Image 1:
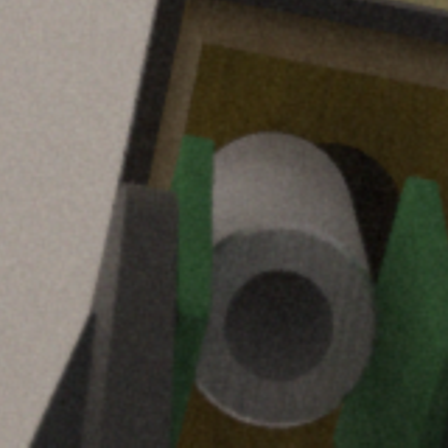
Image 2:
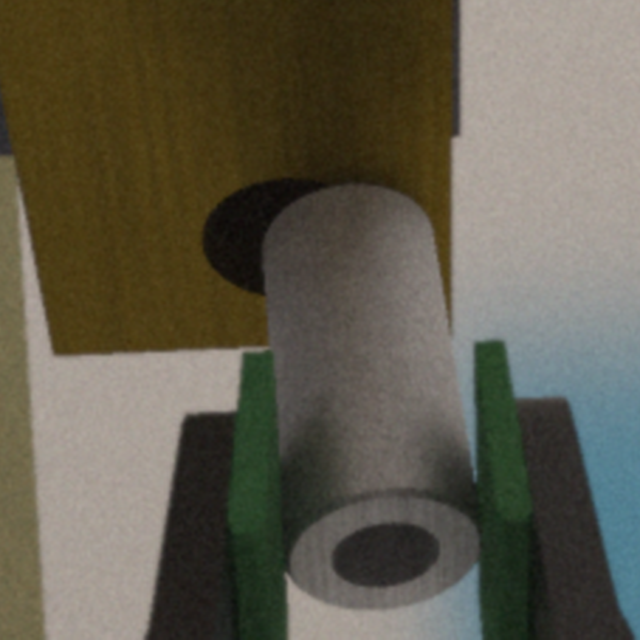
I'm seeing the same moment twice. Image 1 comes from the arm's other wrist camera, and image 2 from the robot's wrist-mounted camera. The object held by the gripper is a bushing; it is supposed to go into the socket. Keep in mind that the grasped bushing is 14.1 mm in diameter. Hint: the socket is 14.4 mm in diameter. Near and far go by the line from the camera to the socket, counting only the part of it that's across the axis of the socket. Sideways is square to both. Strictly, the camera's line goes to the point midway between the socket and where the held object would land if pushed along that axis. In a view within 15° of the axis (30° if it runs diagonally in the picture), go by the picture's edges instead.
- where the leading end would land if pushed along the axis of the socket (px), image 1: (269, 214)
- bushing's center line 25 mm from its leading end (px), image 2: (380, 513)
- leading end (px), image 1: (269, 216)

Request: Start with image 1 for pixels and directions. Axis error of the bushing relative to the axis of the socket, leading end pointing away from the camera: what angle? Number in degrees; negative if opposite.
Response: 2

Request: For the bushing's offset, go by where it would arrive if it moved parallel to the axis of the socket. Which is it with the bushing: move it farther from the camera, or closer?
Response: Move it farther from the camera, 2.8 mm.
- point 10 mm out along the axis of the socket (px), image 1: (339, 262)
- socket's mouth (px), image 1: (323, 227)
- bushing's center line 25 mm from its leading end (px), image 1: (277, 310)
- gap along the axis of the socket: 0.7 mm
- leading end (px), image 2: (348, 245)
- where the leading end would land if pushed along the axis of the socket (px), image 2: (348, 239)
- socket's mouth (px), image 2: (289, 239)
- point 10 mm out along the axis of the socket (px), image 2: (288, 337)
